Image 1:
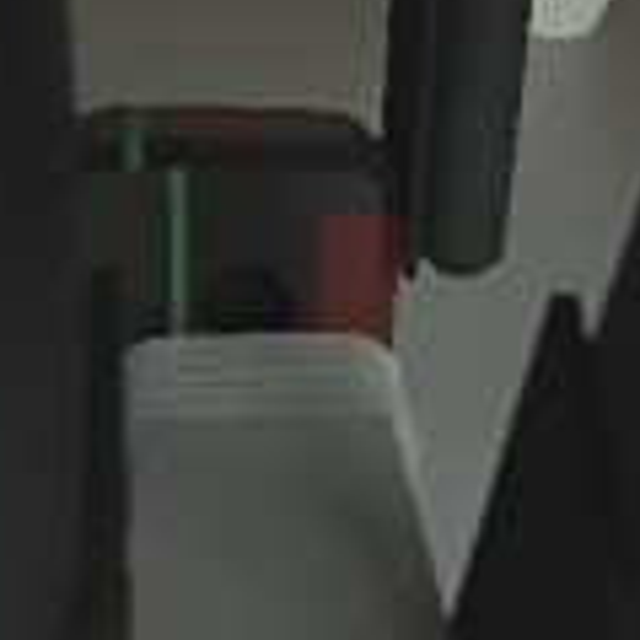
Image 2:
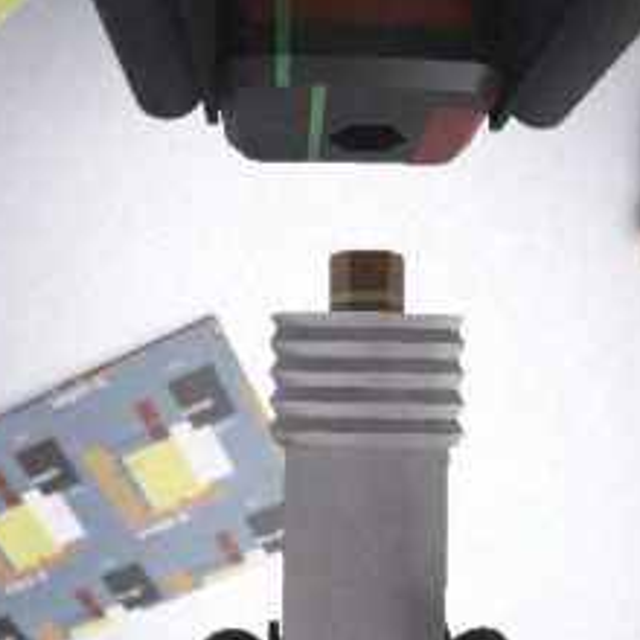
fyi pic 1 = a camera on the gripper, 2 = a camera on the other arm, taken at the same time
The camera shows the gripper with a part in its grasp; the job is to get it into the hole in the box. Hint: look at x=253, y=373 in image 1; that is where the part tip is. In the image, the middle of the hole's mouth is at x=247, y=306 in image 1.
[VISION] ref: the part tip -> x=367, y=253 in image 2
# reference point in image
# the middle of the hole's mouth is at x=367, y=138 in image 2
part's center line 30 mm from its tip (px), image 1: x=278, y=596
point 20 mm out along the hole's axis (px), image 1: x=263, y=392
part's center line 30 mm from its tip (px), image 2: x=362, y=573
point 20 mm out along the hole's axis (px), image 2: x=371, y=346
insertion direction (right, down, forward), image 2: [0.01, -1.00, 0.04]
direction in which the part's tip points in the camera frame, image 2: [0.01, -1.00, -0.05]
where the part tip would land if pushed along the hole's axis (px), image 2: x=364, y=145
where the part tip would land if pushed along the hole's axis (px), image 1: x=245, y=327

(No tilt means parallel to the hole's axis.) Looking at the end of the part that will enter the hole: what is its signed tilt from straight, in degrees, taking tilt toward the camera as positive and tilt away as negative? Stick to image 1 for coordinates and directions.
5°

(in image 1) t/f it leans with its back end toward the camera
false

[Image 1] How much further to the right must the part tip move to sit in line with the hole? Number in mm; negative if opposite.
0

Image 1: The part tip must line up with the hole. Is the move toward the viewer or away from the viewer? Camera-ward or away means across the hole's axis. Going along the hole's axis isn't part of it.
toward

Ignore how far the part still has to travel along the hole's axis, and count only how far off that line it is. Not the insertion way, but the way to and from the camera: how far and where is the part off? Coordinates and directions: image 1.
2 mm too far from the camera
